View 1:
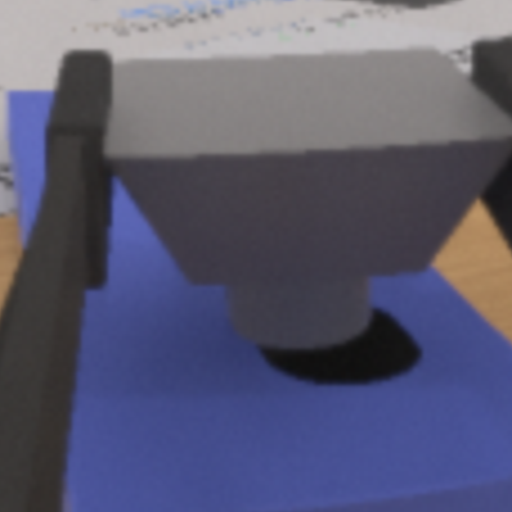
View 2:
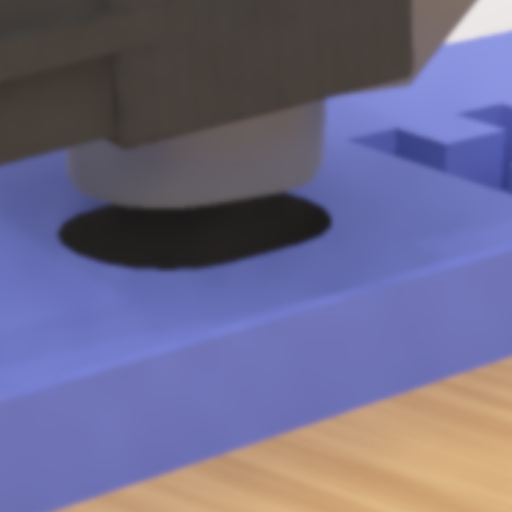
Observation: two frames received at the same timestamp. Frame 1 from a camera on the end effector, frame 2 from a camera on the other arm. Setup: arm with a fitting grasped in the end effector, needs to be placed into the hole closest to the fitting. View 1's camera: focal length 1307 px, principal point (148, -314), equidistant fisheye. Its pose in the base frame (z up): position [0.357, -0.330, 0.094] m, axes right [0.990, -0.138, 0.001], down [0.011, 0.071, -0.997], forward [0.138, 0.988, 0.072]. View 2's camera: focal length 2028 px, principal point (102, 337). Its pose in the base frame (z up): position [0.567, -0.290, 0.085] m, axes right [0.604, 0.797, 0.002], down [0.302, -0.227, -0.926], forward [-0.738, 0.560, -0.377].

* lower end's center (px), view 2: (195, 176)
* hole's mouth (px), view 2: (196, 225)

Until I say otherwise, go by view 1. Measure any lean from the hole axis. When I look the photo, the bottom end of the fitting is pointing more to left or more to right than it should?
right

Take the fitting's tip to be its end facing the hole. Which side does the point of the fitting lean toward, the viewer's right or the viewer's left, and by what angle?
The viewer's right, 2°
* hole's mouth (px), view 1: (333, 339)

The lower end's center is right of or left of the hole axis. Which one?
left

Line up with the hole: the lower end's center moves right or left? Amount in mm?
right, 5.6 mm
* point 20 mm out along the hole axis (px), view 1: (338, 212)
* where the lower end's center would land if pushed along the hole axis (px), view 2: (195, 207)

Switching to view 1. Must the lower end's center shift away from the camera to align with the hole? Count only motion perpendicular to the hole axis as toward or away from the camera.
no

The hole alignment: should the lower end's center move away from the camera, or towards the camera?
towards
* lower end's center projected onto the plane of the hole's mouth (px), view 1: (295, 332)

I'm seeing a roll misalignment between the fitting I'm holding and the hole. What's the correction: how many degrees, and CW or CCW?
8° CCW

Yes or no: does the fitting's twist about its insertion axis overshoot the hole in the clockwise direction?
Yes
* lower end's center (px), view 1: (296, 310)

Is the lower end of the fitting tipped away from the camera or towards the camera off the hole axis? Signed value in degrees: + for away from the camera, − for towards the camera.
0
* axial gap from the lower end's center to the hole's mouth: 3.7 mm

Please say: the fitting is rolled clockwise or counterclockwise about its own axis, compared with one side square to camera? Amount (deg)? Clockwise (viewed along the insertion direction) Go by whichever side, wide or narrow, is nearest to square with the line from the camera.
counterclockwise, 6°
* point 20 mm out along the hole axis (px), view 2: (200, 43)
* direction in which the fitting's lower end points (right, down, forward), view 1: [0.03, 1.00, -0.08]

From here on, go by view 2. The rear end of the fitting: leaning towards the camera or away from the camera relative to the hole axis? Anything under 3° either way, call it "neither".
neither

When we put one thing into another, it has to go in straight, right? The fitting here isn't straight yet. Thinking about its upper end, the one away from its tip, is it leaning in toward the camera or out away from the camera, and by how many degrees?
Out away from the camera, 2 degrees.
